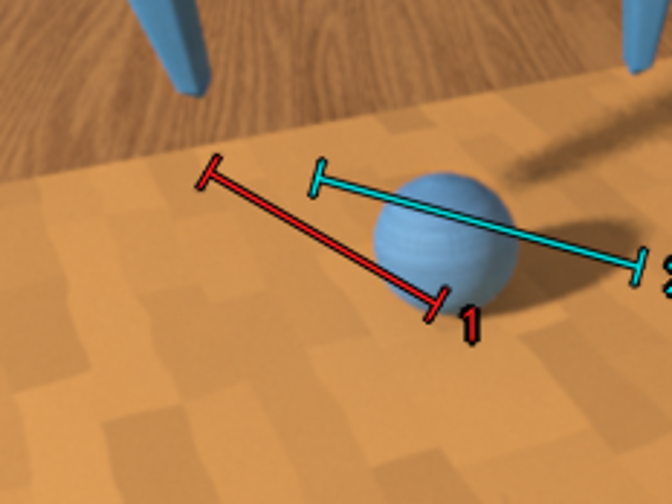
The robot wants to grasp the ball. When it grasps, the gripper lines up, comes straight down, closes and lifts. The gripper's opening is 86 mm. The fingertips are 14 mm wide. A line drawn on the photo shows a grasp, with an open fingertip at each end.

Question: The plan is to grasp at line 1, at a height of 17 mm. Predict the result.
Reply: A finger catches its edge, and pushes it aside.
